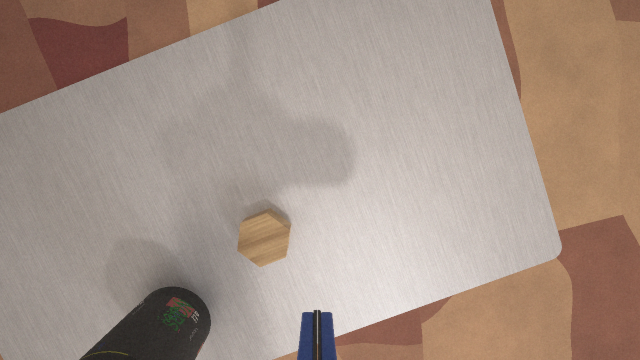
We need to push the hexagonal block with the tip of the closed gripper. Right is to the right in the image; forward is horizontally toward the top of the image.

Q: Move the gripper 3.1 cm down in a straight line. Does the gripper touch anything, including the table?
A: No
